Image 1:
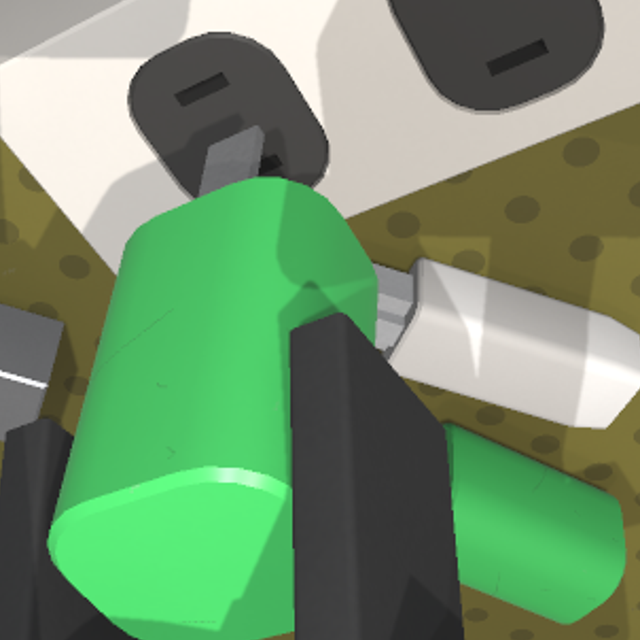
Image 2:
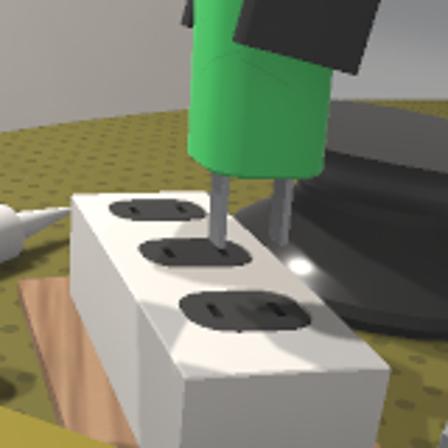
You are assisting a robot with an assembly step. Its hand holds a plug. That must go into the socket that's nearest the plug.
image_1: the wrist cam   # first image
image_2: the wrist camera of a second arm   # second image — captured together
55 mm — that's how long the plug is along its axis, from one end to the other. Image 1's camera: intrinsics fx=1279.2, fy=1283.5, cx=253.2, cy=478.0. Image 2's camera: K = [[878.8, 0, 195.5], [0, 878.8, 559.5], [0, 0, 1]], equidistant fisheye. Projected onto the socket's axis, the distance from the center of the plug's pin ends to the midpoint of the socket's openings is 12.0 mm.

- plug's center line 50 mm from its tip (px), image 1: (210, 524)
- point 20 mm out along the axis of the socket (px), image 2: (256, 212)
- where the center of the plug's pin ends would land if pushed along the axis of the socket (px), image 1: (273, 119)
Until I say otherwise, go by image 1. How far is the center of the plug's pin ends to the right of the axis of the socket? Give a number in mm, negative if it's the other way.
5
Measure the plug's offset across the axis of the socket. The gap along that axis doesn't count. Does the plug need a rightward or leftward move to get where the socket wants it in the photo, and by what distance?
Leftward, 5 mm
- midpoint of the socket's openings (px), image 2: (245, 309)
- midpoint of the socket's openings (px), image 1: (229, 130)
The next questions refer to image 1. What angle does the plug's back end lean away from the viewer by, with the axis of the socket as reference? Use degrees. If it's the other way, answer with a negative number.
-1
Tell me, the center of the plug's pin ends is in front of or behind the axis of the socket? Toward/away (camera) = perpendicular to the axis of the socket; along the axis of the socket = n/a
in front
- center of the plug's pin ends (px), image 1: (265, 181)
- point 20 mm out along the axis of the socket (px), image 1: (211, 239)
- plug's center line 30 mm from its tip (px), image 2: (259, 93)
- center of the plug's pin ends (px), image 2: (247, 243)
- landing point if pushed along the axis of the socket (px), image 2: (241, 298)
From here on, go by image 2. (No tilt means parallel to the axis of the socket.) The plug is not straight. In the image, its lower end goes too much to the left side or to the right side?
right
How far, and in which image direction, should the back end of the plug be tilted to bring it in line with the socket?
2° to the right
